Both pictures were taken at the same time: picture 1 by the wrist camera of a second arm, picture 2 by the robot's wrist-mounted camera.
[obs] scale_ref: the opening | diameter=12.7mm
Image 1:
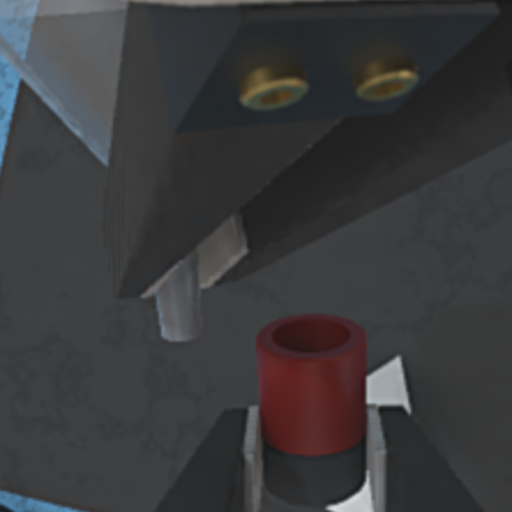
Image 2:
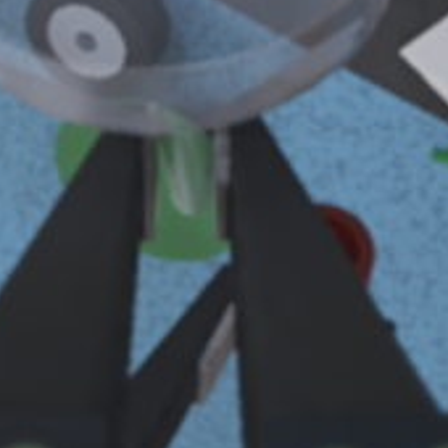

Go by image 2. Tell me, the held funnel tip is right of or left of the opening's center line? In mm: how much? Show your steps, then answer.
Leading end at (194, 197), opening at (317, 250)
Gap along the axis ≈ 0.5 mm
Pushed straight in, it lands at (194, 198)
Its miss has a component of 125.3 px left
Scale that way ≈ 6.6 px/mm
Offset = 125.3 / 6.6 = 19.0 mm
Answer: 19.0 mm left
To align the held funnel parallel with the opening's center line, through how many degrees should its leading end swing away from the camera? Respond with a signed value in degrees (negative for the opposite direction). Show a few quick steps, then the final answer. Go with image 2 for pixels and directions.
If it were straight, the held funnel would be seen about 32° from end-on
It's seen about 32° from end-on
Its rear end leans 32 - 32 = 0°
Answer: 0
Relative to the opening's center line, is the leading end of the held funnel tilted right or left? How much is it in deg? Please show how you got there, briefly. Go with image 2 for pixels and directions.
Leading end at (194, 197)
30 mm back along its center line: (180, 78)
If it were straight, that would be at (189, 78)
The difference has a component of 8.3 px left
At about 7.48 px/mm, that's 8.3 / 7.48 = 1.1 mm
Its rear end leans asin(1.1 / 30) = 2° that way, so its leading end points right
Answer: 2° right
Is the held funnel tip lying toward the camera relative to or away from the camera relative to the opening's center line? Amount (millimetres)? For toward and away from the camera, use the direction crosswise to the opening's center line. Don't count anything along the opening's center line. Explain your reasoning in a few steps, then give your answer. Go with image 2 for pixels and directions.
Image 2: leading end at (194, 197), opening at (317, 250)
Image 1: leading end at (182, 332), opening at (311, 335)
Let g be the gap along the axis, d the offset away from image 2's camera, and s the offset to the right in image 2
s ≈ -19.0 mm
In image 2 it looks 5.7 mm out along the axis: 0.49 g + 0.86 d + 0.1 s = 5.7
In image 1 it looks 0.9 mm out along the axis: 0.91 g + 0.4 d + 0.15 s = 0.9
Solving: g = 0.3 mm, d = 8.7 mm
Answer: 8.7 mm away
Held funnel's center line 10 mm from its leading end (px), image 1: (175, 275)
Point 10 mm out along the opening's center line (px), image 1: (309, 277)
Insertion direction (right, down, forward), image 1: [0.03, 0.94, 0.33]
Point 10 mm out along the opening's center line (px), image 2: (321, 216)
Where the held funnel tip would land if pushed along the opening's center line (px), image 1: (182, 335)
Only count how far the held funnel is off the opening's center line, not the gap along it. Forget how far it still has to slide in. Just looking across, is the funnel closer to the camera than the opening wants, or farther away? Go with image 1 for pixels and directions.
farther away
